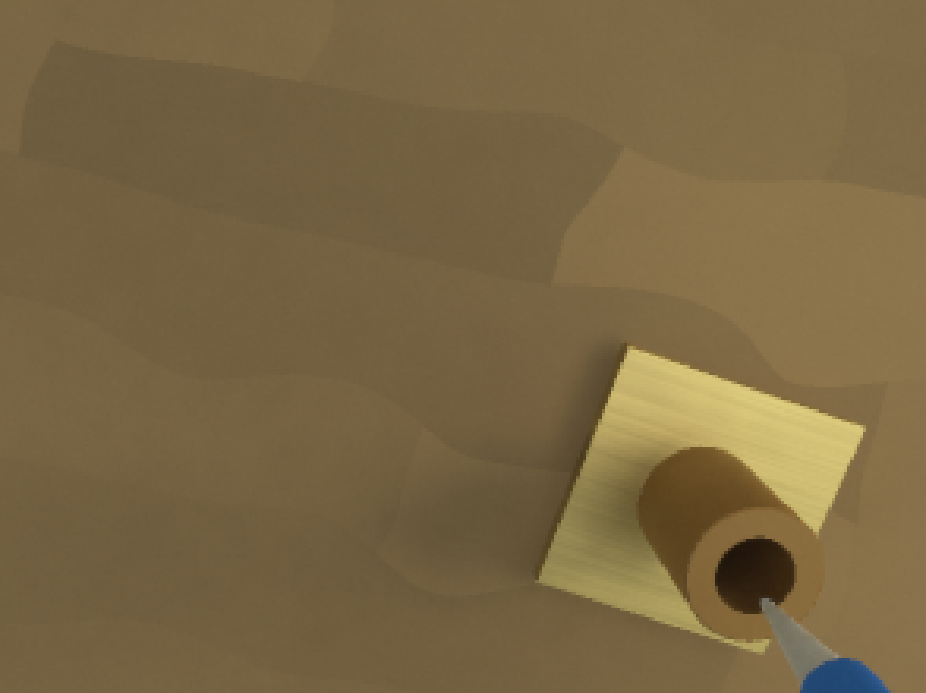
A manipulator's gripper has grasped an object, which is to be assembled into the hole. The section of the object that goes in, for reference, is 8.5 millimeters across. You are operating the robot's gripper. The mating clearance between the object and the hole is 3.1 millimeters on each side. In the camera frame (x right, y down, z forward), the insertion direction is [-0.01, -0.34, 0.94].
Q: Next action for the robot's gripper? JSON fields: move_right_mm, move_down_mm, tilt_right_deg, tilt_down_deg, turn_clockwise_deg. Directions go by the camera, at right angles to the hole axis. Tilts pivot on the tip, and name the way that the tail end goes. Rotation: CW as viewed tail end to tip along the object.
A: {"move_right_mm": 2.4, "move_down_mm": 0.4, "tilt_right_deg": 0, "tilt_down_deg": 0, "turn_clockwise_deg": 0}
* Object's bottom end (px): [764, 602]
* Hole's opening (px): [755, 576]
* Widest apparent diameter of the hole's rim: 83 px
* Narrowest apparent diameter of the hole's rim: 74 px
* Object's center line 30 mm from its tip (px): [814, 665]
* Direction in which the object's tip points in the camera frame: [-0.01, -0.34, 0.94]
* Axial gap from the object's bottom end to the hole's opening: 16.2 mm
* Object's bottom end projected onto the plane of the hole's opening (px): [742, 574]
